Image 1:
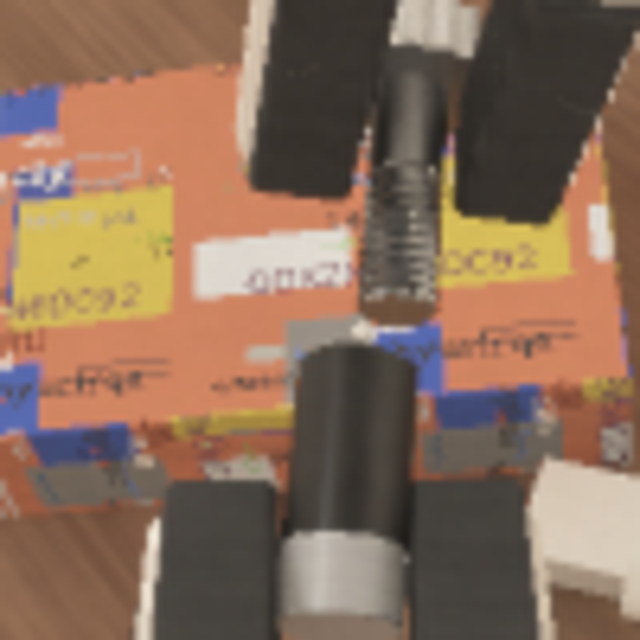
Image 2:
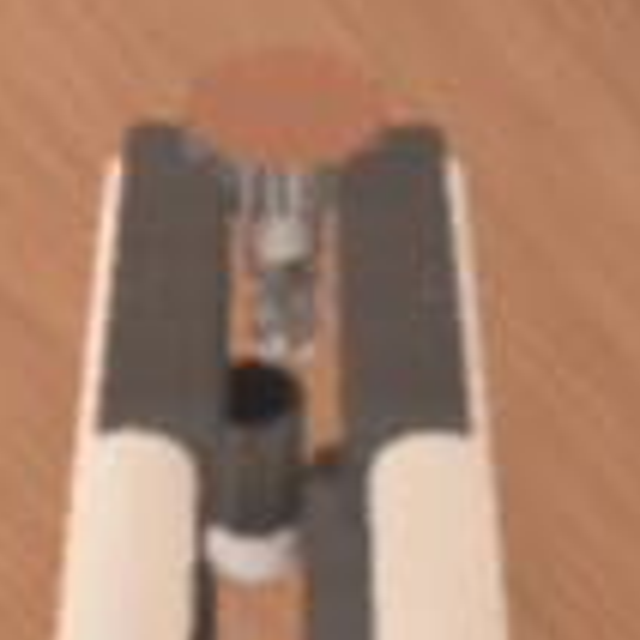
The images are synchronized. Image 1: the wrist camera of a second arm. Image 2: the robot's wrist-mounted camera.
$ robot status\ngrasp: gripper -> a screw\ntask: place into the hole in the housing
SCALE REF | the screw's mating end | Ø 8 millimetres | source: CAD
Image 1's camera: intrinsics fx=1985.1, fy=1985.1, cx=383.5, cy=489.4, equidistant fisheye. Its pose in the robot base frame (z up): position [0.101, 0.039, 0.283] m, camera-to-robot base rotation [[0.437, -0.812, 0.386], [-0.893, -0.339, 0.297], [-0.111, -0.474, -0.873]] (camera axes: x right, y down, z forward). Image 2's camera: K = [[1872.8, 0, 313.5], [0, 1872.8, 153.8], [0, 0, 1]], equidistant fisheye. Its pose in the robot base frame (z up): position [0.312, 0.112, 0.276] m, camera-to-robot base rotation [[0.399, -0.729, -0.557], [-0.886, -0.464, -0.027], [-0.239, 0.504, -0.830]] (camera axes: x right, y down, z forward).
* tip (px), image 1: [396, 312]
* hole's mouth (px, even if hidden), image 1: [358, 366]
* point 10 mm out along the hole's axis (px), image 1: [366, 270]
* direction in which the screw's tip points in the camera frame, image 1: [-0.06, 0.94, -0.34]
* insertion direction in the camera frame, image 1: [-0.07, 0.94, -0.33]
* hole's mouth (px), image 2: [252, 393]
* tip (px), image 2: [284, 335]
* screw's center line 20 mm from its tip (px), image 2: [284, 190]
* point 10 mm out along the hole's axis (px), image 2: [251, 327]
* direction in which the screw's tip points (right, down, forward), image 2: [-0.01, 0.77, 0.64]
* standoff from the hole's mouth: 6.9 mm
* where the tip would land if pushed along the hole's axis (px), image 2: [283, 379]
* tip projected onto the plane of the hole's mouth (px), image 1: [391, 378]
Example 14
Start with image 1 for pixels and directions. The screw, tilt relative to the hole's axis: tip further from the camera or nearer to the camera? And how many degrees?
1 deg nearer
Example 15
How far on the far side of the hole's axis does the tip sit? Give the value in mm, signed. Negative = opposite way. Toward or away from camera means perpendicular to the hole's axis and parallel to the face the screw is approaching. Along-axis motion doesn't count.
2.3
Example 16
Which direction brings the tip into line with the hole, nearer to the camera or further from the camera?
nearer
